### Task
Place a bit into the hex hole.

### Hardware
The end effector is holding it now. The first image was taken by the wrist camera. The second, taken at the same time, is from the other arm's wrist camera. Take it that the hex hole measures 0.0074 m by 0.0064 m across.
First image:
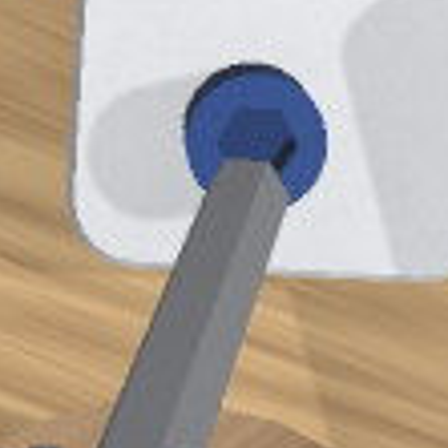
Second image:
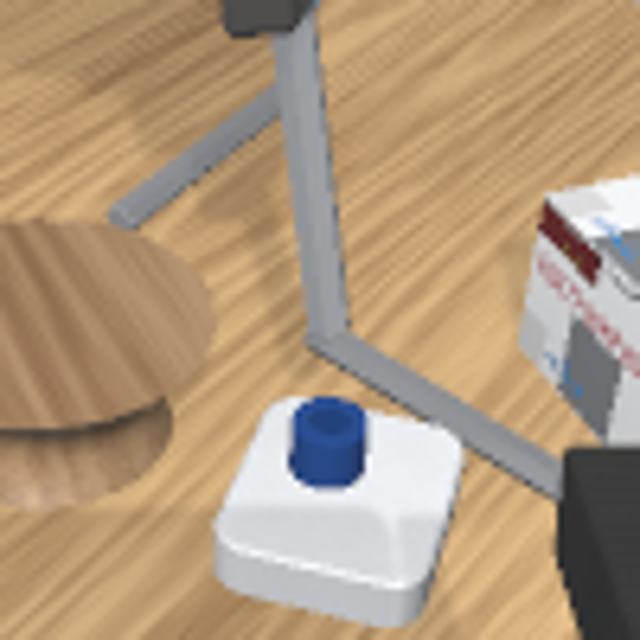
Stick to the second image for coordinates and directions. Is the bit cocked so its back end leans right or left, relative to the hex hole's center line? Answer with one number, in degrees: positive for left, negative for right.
11
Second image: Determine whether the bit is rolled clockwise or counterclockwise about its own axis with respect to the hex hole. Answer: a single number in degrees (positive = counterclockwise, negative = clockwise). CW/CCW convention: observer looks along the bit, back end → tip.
5
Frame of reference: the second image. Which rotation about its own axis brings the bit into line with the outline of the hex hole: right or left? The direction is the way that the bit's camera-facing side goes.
Left
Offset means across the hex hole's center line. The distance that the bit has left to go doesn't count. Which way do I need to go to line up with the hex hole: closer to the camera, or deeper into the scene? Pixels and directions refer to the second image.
Closer to the camera.
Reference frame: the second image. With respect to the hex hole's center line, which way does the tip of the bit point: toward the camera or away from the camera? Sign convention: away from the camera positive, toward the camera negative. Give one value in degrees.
-14
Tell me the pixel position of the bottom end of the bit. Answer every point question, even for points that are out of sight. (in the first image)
(248, 193)
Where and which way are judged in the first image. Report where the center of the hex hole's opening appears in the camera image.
(257, 144)
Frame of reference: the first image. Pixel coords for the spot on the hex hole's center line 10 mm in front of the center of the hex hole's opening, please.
(264, 161)
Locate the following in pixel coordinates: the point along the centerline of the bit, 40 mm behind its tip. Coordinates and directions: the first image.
(159, 427)
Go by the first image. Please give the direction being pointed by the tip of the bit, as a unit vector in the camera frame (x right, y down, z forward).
[0.02, -0.35, 0.94]
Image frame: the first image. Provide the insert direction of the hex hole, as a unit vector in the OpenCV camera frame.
[-0.19, -0.14, 0.97]
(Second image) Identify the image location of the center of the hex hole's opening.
(330, 421)
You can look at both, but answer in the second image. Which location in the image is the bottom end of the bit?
(330, 333)
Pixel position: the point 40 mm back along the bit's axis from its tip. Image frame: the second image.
(300, 81)
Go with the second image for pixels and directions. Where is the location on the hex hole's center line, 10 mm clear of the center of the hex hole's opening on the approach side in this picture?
(335, 372)
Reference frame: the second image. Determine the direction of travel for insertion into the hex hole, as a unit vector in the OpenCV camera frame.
[-0.04, 0.76, 0.65]
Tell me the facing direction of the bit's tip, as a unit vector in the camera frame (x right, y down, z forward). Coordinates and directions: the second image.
[0.13, 0.89, 0.44]
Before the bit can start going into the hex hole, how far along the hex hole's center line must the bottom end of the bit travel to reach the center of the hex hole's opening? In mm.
16 mm
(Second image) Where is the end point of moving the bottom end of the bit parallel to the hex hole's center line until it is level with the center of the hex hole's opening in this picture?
(322, 412)
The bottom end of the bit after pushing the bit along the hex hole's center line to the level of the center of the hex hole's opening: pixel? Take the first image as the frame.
(236, 162)
